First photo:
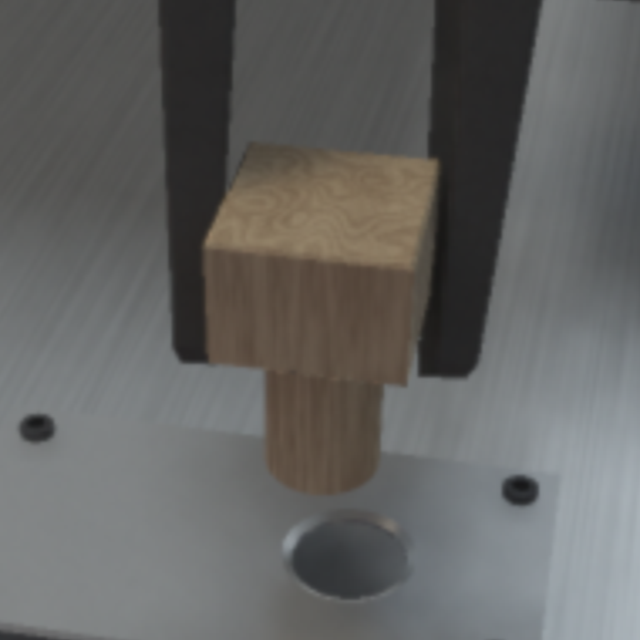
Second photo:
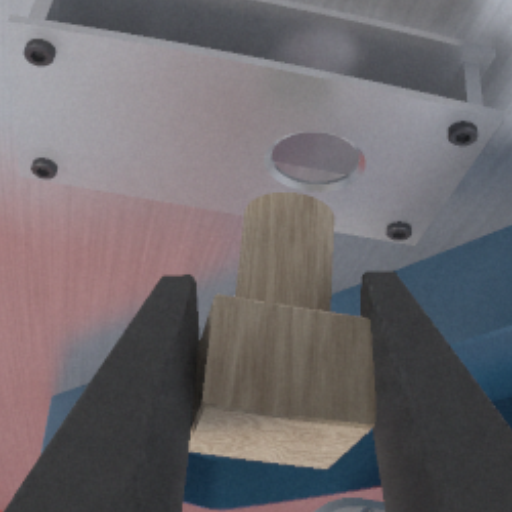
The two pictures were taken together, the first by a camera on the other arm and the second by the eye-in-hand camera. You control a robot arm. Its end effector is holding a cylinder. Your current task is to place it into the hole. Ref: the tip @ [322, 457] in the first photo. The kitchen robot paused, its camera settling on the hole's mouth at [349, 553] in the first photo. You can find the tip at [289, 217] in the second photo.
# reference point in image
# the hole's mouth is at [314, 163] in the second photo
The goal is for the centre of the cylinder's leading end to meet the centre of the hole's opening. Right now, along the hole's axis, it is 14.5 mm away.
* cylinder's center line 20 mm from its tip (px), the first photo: [324, 334]
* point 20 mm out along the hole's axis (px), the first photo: [353, 441]
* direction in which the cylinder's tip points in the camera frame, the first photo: [-0.01, 0.73, 0.68]
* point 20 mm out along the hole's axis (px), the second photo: [309, 257]
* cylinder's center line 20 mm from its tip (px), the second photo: [281, 324]
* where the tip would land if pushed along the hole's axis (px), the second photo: [294, 150]
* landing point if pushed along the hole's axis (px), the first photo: [320, 536]
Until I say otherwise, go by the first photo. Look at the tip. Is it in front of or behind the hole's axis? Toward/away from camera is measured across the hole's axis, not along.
behind
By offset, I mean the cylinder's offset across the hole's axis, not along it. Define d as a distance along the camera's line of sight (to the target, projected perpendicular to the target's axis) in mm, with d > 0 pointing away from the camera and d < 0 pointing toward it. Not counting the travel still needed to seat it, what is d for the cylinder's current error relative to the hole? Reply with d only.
3.4
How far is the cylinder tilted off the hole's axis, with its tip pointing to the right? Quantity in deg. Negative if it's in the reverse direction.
0
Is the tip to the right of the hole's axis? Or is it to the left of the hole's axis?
left
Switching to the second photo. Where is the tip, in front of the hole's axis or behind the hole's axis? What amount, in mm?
3.5 mm in front
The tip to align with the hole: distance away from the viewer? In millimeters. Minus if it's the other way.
3.5
